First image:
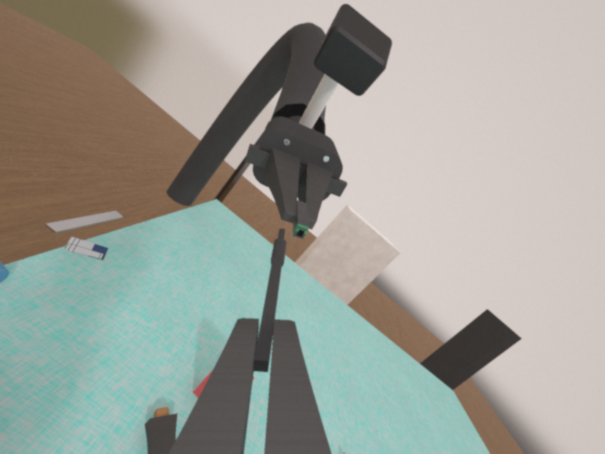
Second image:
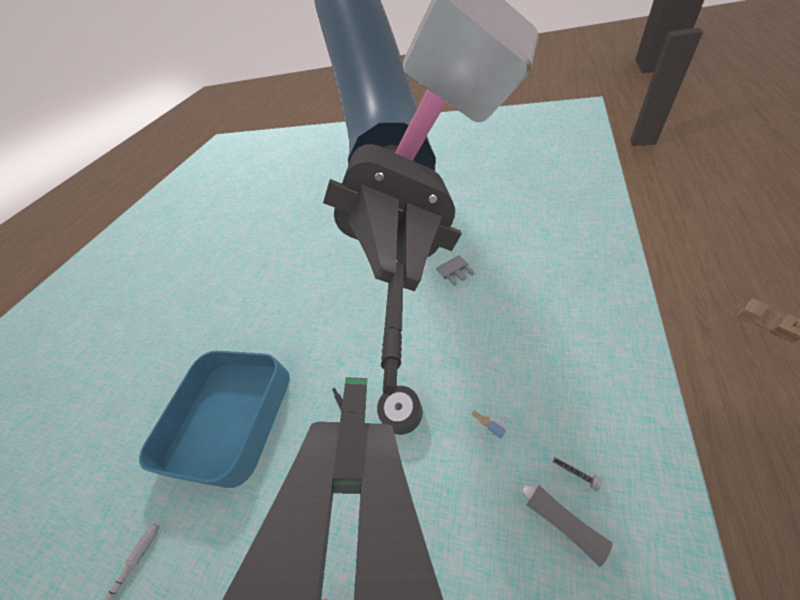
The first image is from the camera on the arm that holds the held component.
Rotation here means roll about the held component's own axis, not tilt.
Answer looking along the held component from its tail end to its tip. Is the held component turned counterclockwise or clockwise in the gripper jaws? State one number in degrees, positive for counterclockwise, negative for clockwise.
0
